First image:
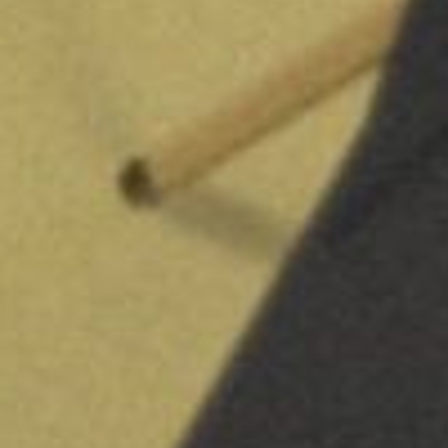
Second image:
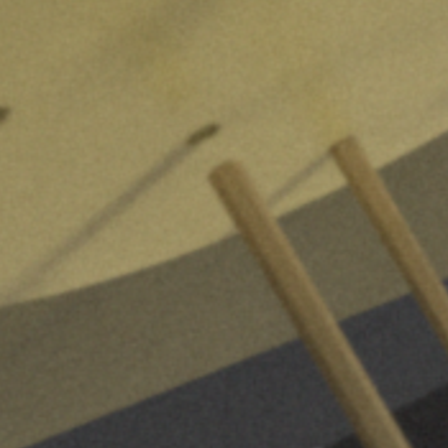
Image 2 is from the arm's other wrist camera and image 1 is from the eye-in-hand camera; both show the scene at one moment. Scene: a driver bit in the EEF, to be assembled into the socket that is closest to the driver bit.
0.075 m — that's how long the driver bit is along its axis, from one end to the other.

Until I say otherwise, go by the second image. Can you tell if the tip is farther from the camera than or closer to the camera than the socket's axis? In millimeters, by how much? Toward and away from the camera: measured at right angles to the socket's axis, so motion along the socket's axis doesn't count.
0 mm
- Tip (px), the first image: (167, 168)
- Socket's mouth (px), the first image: (143, 183)
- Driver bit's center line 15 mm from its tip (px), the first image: (283, 94)
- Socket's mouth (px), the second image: (203, 134)
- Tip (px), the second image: (223, 167)
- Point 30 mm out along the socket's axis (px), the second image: (371, 422)
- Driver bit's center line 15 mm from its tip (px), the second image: (307, 311)
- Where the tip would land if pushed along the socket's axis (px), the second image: (203, 133)
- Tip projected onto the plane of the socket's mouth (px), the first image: (141, 184)
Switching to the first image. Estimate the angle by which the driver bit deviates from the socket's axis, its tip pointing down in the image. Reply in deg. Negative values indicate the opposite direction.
0
